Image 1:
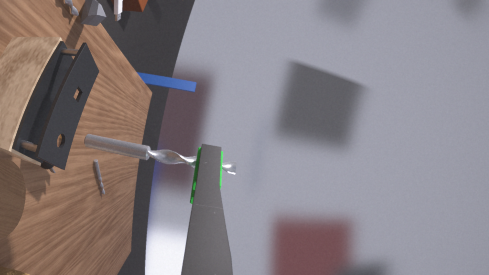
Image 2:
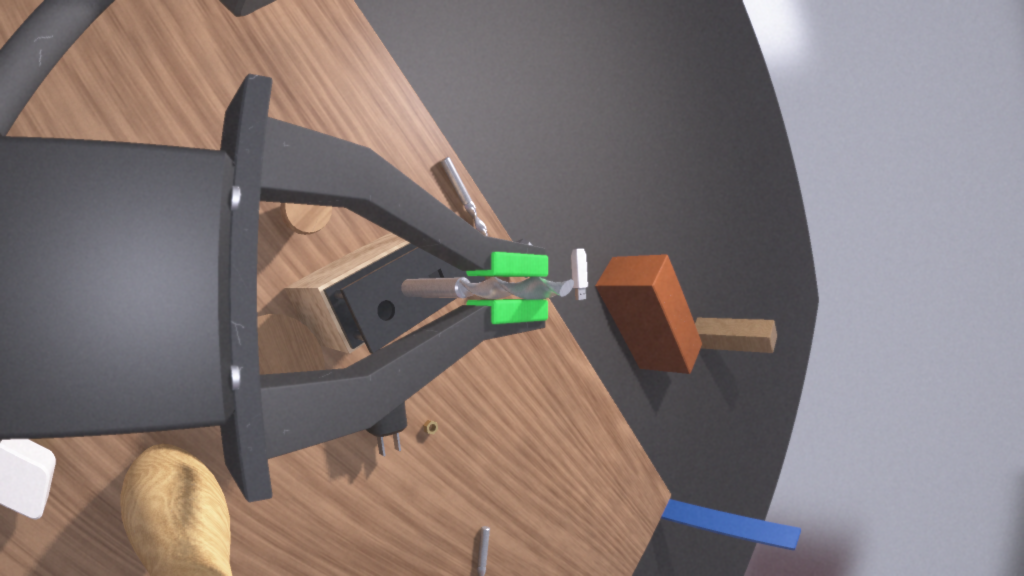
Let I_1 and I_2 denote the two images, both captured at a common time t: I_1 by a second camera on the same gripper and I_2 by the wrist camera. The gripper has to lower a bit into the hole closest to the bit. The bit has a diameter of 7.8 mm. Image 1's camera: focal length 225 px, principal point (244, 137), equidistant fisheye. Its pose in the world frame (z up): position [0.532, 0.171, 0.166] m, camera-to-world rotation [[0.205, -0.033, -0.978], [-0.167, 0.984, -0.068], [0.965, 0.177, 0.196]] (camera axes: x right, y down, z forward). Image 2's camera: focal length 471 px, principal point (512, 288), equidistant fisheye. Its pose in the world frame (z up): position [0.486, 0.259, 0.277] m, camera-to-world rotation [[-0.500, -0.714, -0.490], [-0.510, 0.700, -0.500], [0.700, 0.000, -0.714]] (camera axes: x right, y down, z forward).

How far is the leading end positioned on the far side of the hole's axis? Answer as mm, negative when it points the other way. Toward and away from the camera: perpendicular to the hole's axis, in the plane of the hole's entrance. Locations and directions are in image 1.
-11
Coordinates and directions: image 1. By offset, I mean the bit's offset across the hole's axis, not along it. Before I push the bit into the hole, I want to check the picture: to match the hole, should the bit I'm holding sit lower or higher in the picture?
lower
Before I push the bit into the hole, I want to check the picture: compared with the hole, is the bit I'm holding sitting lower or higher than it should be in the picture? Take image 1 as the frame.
higher
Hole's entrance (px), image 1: (61, 141)
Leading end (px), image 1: (86, 140)
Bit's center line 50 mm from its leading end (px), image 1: (166, 156)
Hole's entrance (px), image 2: (386, 310)
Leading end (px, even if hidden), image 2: (408, 287)
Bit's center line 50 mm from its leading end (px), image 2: (482, 287)
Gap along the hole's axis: 26 mm
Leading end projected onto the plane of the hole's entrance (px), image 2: (379, 287)
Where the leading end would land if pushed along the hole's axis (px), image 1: (53, 132)
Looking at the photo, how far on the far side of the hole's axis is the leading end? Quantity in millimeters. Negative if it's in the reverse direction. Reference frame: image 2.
-4
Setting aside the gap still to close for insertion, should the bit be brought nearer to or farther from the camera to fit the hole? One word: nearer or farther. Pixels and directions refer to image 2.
farther
